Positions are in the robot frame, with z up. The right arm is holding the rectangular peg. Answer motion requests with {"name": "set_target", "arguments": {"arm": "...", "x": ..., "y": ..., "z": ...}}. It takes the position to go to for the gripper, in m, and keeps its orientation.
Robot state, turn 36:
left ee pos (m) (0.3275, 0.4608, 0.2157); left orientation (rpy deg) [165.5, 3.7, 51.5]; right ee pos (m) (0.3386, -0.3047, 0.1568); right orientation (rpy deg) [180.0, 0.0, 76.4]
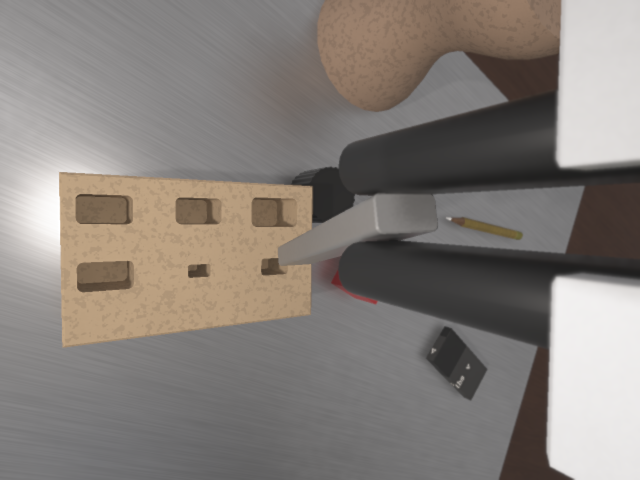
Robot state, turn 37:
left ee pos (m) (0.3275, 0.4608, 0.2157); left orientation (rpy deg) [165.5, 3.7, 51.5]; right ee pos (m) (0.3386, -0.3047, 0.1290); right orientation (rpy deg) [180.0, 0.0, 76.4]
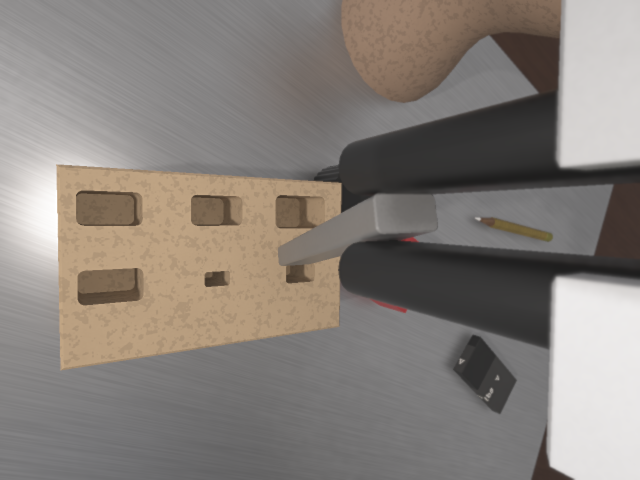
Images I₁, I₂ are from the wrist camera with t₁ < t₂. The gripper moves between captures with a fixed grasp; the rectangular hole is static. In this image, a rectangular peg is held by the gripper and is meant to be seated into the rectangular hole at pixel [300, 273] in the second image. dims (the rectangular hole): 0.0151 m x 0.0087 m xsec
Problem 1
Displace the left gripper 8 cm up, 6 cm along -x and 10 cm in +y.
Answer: {"name": "set_target", "arguments": {"arm": "left", "x": 0.2675, "y": 0.5608, "z": 0.2957}}
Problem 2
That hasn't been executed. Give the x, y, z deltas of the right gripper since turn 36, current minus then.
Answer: (0.0000, 0.0000, -0.0278)
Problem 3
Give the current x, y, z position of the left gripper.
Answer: (0.3275, 0.4608, 0.2157)
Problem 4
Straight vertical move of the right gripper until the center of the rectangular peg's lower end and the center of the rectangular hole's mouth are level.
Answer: {"name": "set_target", "arguments": {"arm": "right", "x": 0.3386, "y": -0.3047, "z": 0.1182}}
